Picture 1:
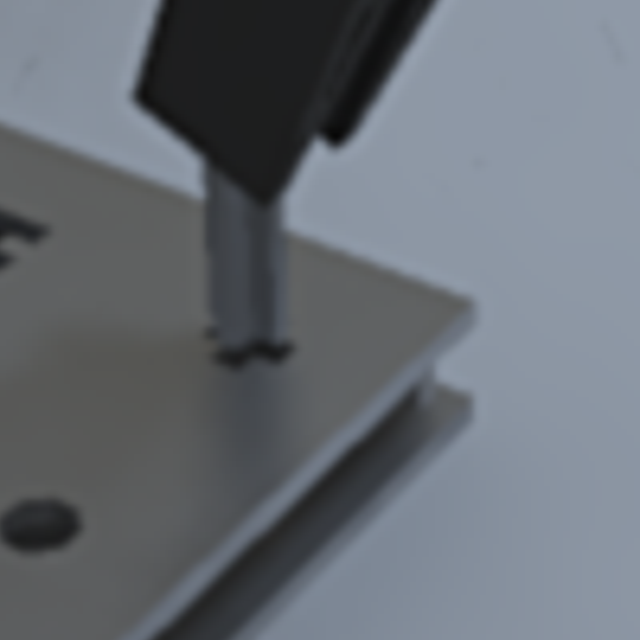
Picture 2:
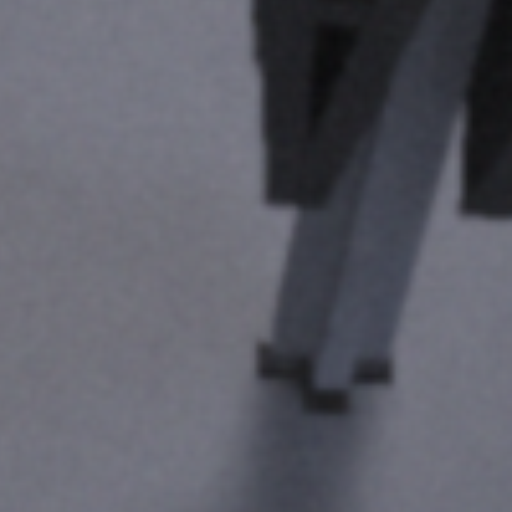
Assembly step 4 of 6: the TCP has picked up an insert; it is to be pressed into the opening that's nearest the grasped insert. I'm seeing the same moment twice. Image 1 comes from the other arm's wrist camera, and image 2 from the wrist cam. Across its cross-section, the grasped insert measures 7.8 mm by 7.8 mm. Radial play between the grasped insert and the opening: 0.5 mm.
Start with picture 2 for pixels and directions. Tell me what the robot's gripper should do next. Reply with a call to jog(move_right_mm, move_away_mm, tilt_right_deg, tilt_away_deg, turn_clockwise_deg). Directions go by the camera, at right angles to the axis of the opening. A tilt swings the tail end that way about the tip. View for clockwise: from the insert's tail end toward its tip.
jog(0.0, 0.0, 0, 0, 0)
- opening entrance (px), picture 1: [250, 340]
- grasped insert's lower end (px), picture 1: [249, 325]
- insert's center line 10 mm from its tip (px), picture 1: [246, 240]
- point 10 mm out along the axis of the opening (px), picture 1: [246, 256]
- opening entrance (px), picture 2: [324, 361]
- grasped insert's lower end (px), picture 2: [329, 343]
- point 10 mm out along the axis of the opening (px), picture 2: [350, 258]
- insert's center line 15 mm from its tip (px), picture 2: [370, 183]
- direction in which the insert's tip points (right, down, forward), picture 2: [0.00, 0.53, 0.85]
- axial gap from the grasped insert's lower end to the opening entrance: 1.8 mm
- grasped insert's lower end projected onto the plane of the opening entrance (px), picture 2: [324, 361]
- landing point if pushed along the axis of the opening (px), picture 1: [250, 340]
